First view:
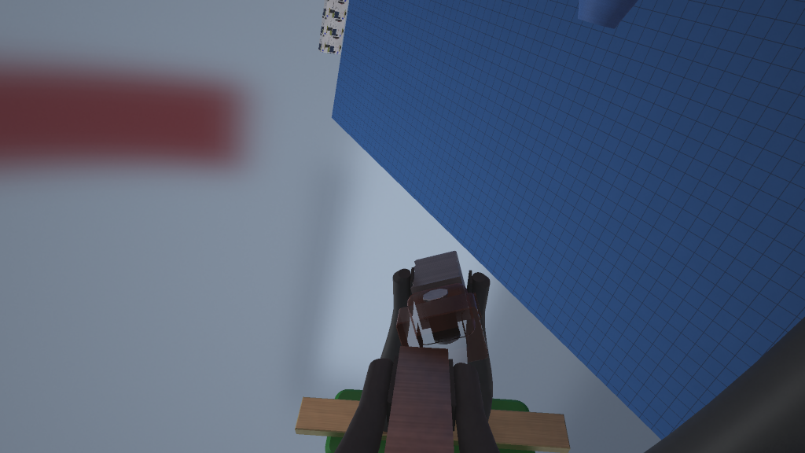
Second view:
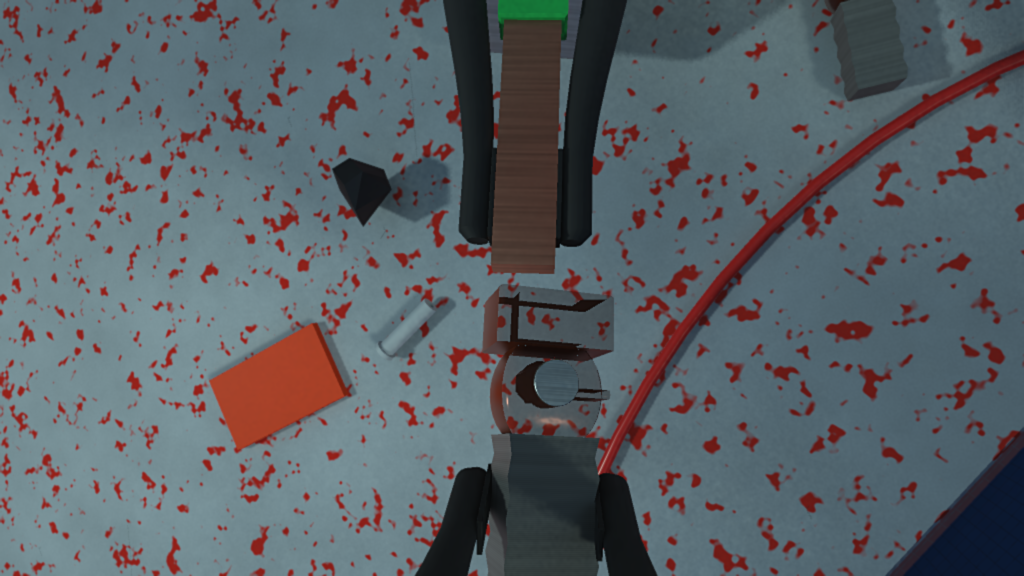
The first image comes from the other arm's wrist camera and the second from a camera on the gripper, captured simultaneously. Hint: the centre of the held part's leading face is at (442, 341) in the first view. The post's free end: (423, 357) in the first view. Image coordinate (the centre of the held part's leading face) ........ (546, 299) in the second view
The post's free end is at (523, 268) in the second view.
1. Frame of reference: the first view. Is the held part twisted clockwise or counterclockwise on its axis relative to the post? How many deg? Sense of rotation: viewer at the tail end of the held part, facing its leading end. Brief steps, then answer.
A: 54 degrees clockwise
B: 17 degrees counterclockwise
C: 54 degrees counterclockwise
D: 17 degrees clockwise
Across its leading end, its midline runs from (402, 350) to (482, 332)
Matched to the post, that would run from (401, 339) to (483, 343)
So it's rolled about 17° clockwise
So: D

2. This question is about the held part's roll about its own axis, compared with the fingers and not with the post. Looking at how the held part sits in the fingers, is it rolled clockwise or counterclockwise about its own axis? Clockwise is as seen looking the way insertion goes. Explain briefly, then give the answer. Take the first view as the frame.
Across its leading end, its midline runs from (402, 350) to (482, 332)
Square in the fingers, that would run from (401, 339) to (483, 343)
So it's rolled about 17° clockwise
So: Clockwise

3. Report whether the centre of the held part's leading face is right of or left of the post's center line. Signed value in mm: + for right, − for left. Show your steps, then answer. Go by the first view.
Leading end at (442, 341), post at (423, 357)
Gap along the axis ≈ 5.4 mm
Pushed straight on, it lands at (442, 351)
Its miss has a component of 19.0 px right
Scale that way ≈ 3.94 px/mm
Offset = 19.0 / 3.94 = 4.8 mm
So: 4.8

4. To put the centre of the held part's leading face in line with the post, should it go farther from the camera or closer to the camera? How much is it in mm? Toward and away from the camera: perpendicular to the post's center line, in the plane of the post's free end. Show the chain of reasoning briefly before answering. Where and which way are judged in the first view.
The first view: leading end at (442, 341), post at (423, 357)
The second view: leading end at (546, 299), post at (523, 268)
Let g be the gap along the axis, d the offset away from the first view's camera, and s the offset to the right in the first view
s ≈ 4.8 mm
In the first view it looks 4.4 mm out along the axis: 0.49 g - 0.87 d + 0.04 s = 4.4
In the second view it looks 5.7 mm out along the axis: 0.95 g - 0.3 d = 5.7
Solving: g = 5.4 mm, d = -1.8 mm
So: 1.8 mm farther
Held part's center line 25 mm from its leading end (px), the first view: (441, 304)
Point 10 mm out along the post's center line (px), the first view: (424, 339)
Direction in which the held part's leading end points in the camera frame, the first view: [-0.07, 0.25, -0.97]
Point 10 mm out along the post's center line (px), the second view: (521, 319)
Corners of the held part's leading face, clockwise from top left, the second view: (501, 283), (615, 295), (585, 312), (483, 302)
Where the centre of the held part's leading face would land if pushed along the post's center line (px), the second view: (547, 272)

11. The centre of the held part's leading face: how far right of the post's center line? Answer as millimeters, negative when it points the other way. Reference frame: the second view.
4.8

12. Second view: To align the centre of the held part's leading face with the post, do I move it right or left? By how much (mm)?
4.8 mm left
